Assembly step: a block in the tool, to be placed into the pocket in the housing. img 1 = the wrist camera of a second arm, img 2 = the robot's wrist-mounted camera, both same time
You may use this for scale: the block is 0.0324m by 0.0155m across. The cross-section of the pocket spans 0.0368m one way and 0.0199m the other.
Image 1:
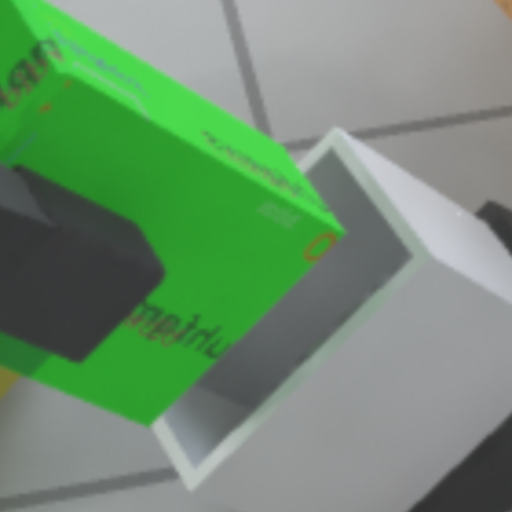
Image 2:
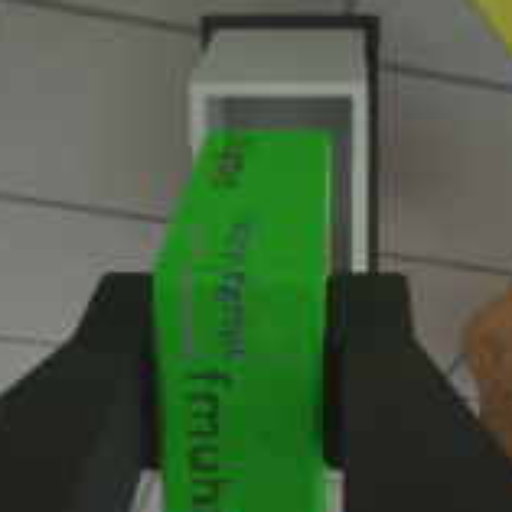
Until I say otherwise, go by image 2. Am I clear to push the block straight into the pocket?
Yes. It's lined up and straight, so guide it straight in.

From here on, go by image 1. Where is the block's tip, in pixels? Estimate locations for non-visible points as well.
[220, 287]

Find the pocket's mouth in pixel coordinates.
[264, 306]

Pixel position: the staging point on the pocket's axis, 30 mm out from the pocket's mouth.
[110, 227]

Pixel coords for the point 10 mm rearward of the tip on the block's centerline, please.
[169, 261]

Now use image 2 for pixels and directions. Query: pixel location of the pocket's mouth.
[280, 225]

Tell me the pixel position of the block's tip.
[270, 249]

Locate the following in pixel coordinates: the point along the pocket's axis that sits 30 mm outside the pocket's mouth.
[267, 310]

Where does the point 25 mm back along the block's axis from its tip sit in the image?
[257, 326]

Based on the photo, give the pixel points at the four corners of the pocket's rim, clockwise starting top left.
[204, 95], [353, 95], [352, 348], [211, 348]

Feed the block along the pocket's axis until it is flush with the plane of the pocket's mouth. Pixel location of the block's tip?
[274, 224]

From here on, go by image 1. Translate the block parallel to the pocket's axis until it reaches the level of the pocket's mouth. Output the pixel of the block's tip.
[266, 311]
